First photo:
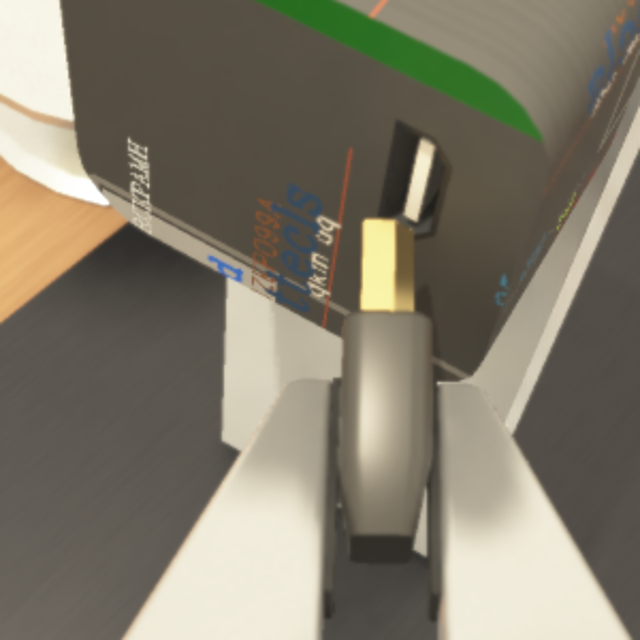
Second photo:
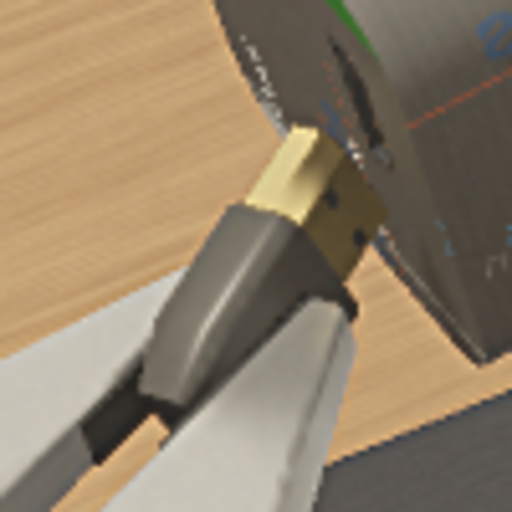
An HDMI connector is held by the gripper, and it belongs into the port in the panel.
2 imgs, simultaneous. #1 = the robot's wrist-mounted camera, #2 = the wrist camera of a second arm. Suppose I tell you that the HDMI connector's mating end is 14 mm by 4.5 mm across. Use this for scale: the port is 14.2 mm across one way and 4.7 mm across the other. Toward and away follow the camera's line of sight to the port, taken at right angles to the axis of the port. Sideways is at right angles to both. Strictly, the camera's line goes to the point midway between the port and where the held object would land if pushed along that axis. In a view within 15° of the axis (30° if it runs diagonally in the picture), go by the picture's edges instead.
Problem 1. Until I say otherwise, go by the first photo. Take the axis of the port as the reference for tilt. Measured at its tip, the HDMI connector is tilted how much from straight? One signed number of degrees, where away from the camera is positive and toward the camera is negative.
-3°
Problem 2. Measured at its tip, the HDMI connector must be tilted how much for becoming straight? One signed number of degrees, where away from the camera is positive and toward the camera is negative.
+3°
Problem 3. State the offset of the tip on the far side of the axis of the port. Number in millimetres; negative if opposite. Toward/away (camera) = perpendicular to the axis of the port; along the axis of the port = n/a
6.3
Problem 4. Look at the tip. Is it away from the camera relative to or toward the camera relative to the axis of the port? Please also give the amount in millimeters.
6.3 mm away
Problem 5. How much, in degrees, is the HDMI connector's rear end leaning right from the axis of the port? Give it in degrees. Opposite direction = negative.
30
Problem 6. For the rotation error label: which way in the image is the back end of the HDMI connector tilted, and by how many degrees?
Right, 30°
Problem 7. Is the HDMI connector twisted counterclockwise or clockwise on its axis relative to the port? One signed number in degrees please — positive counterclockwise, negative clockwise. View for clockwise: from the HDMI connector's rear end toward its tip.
3
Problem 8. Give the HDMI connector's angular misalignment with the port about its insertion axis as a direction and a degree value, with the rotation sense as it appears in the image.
anticlockwise 3 deg
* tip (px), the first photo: x=387, y=251
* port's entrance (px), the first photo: x=414, y=188
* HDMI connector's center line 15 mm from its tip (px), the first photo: x=384, y=406
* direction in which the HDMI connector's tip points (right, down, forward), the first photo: [0.02, -0.91, 0.42]
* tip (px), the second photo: x=349, y=174
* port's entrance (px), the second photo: x=364, y=109
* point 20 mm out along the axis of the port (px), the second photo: x=157, y=220
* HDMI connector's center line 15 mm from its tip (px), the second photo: x=262, y=311
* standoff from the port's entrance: 3.2 mm
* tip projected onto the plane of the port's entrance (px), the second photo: x=380, y=157
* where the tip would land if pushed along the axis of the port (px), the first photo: x=403, y=228
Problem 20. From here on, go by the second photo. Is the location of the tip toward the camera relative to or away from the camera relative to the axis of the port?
away
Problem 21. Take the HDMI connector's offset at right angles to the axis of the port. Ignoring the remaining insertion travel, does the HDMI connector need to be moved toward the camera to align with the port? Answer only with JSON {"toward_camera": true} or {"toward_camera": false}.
{"toward_camera": true}
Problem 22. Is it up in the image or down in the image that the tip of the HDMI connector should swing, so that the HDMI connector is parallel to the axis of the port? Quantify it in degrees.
27° down
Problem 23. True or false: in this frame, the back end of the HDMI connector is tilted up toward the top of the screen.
False
